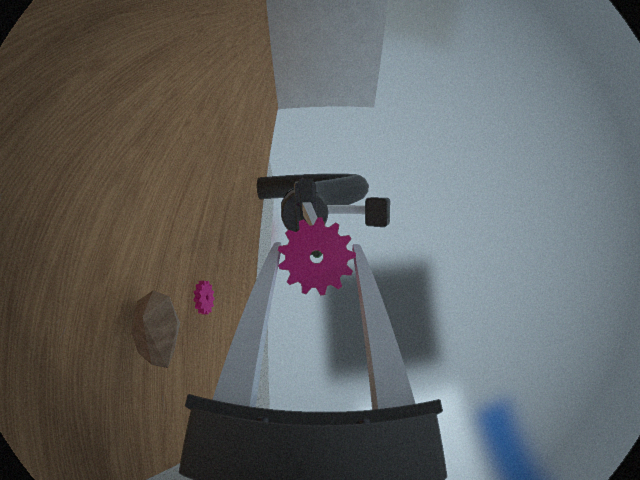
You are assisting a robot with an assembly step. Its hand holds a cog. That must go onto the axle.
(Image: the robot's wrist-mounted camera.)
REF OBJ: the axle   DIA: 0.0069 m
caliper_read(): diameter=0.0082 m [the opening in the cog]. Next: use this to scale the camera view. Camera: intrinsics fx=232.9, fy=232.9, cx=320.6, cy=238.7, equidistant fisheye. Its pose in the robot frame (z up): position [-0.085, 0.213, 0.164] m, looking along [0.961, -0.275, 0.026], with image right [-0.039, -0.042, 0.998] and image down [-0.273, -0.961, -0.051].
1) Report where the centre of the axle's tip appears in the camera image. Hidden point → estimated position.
[317, 254]
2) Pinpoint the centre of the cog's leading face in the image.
[316, 256]
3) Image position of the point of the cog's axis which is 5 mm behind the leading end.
[316, 256]
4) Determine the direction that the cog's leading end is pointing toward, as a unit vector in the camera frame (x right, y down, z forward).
[-0.02, 0.09, 1.00]
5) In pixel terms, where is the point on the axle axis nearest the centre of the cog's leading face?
[316, 258]
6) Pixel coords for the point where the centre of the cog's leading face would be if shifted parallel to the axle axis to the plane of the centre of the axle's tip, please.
[317, 252]
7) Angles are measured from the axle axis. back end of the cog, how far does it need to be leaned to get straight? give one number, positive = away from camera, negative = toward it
+21°
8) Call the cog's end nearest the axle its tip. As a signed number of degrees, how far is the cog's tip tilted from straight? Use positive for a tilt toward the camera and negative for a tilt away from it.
-21°
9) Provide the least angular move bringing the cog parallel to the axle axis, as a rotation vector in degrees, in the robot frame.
[-1, -4, 21]
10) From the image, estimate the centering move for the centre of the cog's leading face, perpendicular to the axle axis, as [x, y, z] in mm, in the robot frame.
[0.0, -1.4, -0.2]
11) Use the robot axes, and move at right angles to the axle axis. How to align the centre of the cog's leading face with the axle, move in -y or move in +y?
-y
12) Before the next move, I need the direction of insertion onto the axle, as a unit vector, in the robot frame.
[1.00, 0.00, 0.07]
